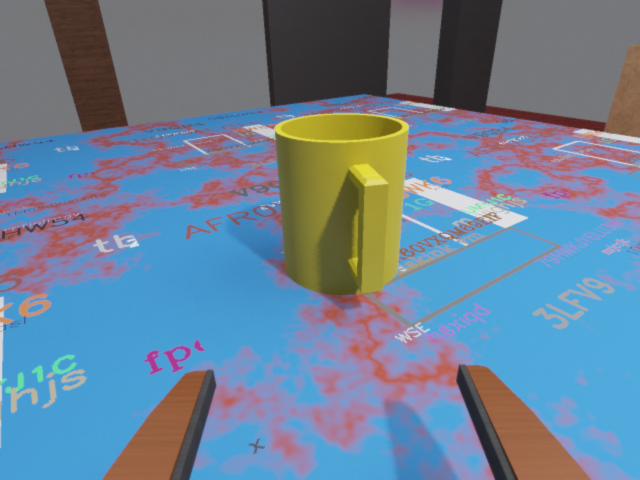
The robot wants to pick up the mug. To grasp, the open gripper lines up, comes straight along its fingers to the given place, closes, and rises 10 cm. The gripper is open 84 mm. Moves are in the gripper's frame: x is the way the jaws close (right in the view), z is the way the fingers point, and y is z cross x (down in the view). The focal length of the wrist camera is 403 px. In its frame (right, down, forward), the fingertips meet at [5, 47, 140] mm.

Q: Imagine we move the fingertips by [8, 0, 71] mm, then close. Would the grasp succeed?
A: No
